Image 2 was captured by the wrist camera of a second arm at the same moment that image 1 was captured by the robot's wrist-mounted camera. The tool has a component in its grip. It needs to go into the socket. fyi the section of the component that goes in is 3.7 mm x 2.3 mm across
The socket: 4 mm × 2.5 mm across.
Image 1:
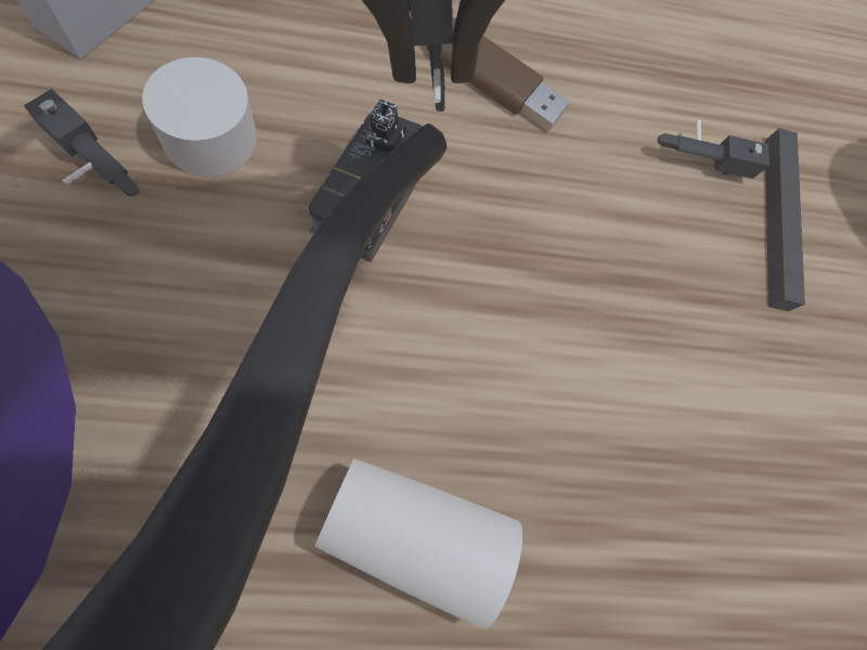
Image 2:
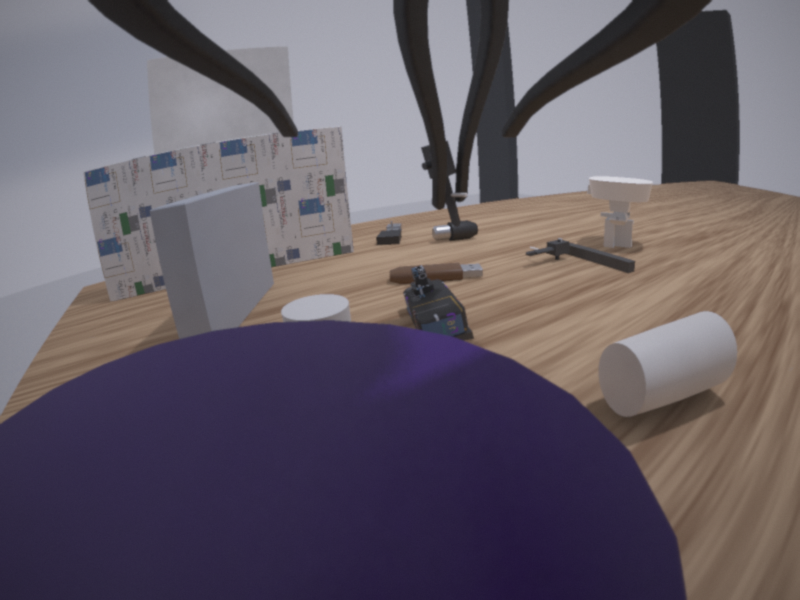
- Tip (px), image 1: [440, 108]
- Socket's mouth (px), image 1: [383, 109]
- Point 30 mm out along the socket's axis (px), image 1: [372, 14]
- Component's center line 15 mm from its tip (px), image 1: [436, 59]
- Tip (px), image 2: [457, 226]
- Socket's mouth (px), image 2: [417, 268]
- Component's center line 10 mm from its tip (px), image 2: [451, 204]
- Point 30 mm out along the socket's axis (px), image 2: [401, 204]
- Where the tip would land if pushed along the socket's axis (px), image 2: [464, 259]
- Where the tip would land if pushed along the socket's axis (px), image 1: [440, 150]
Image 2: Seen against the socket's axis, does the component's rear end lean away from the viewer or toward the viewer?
Toward
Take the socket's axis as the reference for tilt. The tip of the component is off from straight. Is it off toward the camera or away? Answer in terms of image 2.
away
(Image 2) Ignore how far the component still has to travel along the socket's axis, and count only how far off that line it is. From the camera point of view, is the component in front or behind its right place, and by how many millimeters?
In front, 2.0 mm
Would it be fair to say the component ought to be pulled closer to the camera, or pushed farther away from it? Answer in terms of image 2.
pushed
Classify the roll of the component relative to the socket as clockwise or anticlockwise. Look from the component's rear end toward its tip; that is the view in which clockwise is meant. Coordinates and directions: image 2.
Anticlockwise
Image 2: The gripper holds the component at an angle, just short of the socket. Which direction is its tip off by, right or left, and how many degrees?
Right, 3 degrees
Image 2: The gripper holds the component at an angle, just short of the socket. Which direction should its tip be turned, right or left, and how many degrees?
Left, 3 degrees
